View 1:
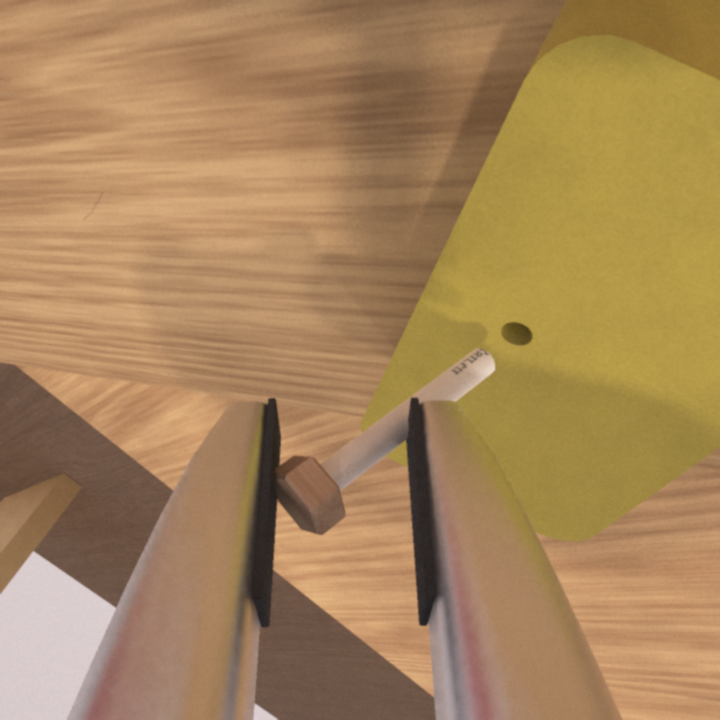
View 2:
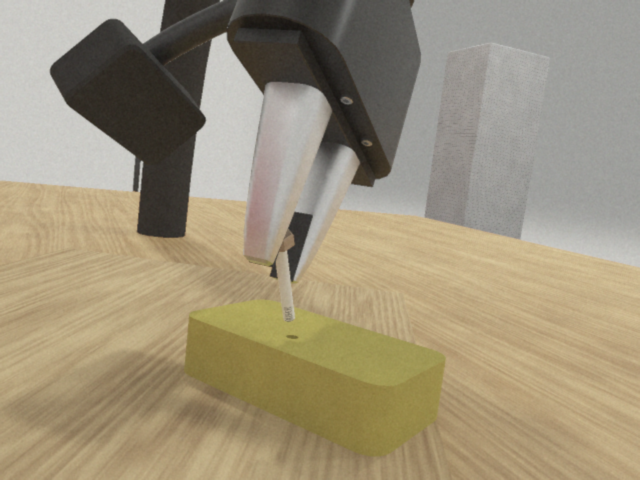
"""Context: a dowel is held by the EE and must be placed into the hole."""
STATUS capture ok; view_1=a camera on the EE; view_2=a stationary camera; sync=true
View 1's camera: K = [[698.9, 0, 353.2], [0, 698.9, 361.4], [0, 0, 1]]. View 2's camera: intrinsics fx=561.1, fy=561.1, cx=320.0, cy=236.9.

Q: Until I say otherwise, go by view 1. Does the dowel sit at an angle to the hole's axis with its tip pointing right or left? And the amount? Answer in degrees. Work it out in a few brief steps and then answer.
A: Tip at (486, 358)
30 mm back along its center line: (353, 459)
If it were straight, that would be at (428, 507)
The difference has a component of 88.0 px left
At about 6.96 px/mm, that's 88.0 / 6.96 = 12.6 mm
Its tail end leans asin(12.6 / 30) = 25° that way, so its tip points right
Final answer: 25 degrees right
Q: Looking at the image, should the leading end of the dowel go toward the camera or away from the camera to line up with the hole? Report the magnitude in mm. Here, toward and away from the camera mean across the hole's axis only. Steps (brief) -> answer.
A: View 1: tip at (486, 358), hole at (516, 334)
View 2: tip at (289, 319), hole at (292, 336)
Let g be the gap along the axis, d the offset away from view 1's camera, and s the offset to the right in view 1
s ≈ -3.2 mm
In view 1 it looks 5.4 mm out along the axis: 0.72 g + 0.69 d + 0.01 s = 5.4
In view 2 it looks 7.0 mm out along the axis: 0.95 g - 0.14 d + 0.27 s = 7.0
Solving: g = 8.2 mm, d = -0.7 mm
Final answer: 0.7 mm away
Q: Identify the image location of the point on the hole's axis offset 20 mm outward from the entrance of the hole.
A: (484, 421)
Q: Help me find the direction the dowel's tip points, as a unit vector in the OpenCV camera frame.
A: [0.74, -0.50, 0.45]
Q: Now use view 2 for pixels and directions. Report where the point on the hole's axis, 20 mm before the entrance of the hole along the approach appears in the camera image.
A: (297, 291)
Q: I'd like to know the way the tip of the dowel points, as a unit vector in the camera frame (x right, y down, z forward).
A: [0.07, 0.87, 0.49]
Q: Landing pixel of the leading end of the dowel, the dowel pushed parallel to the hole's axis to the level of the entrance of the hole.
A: (287, 338)
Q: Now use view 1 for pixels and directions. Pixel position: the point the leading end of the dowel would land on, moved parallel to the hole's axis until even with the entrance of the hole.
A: (499, 325)
